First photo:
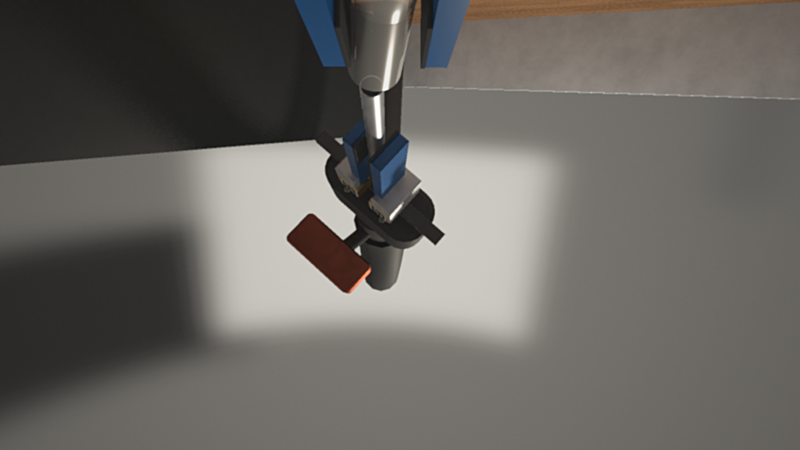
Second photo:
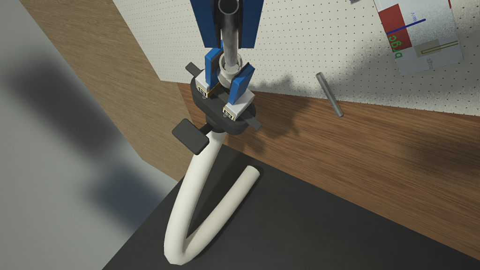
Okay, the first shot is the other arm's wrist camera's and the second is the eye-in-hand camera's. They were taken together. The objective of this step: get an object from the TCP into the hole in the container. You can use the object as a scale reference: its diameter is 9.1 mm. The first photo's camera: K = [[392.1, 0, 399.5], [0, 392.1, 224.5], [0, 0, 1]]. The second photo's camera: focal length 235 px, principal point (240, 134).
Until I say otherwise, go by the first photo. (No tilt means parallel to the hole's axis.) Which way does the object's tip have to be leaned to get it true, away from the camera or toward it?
Away
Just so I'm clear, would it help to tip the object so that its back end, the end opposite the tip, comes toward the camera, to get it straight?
Yes
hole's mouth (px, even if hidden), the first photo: (374, 69)
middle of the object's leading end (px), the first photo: (371, 86)
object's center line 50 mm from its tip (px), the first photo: (375, 138)
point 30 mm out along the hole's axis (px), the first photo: (369, 114)
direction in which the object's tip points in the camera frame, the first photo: [0.03, -0.17, -0.98]
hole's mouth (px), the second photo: (230, 62)
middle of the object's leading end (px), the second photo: (230, 60)
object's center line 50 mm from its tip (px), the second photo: (229, 29)
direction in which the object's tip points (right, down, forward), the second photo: [-0.02, 0.03, 1.00]
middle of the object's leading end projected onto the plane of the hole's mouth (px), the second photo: (230, 63)
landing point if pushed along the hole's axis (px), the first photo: (373, 69)
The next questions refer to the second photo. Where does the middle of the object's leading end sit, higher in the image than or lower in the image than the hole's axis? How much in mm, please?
lower, 0.6 mm
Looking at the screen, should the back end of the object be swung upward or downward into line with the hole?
downward
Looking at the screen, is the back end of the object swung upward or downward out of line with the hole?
upward
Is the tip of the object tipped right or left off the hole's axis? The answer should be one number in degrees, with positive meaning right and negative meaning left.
1
